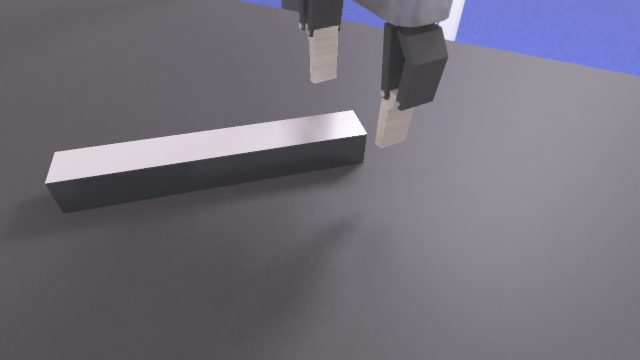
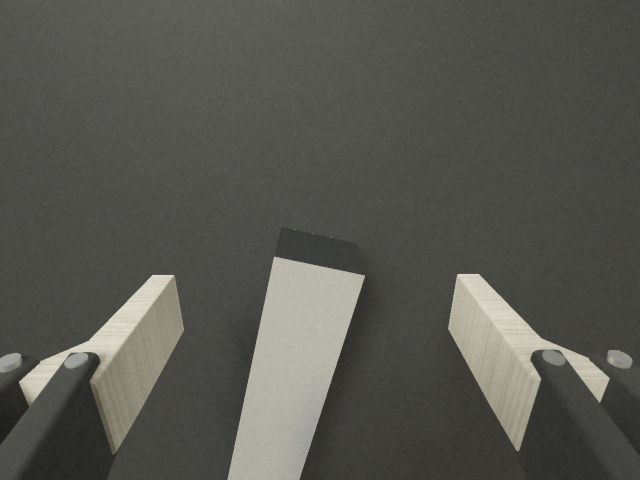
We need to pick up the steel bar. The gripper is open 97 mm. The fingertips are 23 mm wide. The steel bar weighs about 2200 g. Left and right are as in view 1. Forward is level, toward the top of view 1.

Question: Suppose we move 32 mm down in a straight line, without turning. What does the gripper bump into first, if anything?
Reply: Nothing
